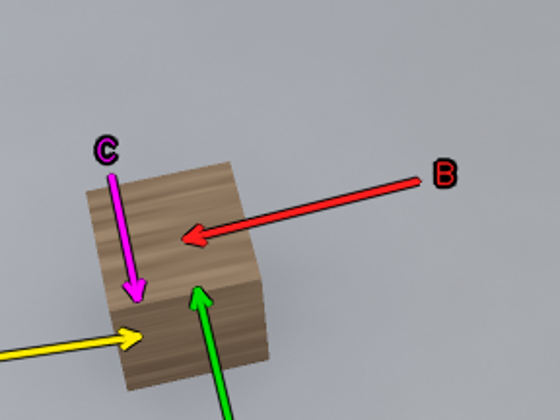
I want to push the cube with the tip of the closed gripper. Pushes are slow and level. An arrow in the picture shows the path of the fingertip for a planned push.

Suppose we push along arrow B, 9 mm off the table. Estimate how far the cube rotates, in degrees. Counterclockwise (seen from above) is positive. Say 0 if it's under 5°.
39
